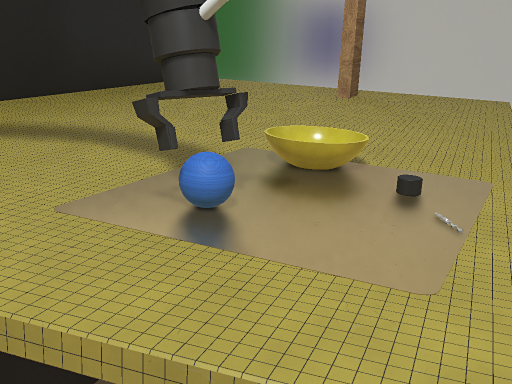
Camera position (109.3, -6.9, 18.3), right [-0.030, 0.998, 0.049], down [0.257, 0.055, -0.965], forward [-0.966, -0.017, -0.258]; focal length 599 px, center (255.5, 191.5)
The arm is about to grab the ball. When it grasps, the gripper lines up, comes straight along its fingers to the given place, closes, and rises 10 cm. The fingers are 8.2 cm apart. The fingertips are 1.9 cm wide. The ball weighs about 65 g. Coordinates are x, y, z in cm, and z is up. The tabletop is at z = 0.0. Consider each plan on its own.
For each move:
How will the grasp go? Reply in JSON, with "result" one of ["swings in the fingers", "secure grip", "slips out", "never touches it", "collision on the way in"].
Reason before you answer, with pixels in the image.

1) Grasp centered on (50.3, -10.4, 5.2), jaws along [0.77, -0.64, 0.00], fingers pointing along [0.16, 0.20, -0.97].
Open fingertips: (204, 170) and (259, 160)
Their height above the table: 5.2 cm
Way in: clear.
Between the pads: nothing. They close 0.5 cm to the side of it.
Answer: {"result": "never touches it"}

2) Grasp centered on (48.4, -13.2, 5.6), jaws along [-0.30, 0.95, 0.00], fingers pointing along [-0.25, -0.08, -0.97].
Open fingertips: (167, 156) and (245, 156)
Their height above the table: 5.6 cm
Way in: clear.
The fingers overlap it by 0.3 cm from their tips.
They meet a corner or a slope.
That's too steep for friction to hold.
Answer: {"result": "slips out"}

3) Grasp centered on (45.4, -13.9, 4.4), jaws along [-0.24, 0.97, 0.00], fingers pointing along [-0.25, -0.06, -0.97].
Open fingertips: (166, 160) and (241, 160)
Their height above the table: 4.4 cm
Way in: clear.
The fingers overlap it by 1.4 cm from their tips.
They meet a corner or a slope.
That's too steep for friction to hold.
Answer: {"result": "slips out"}
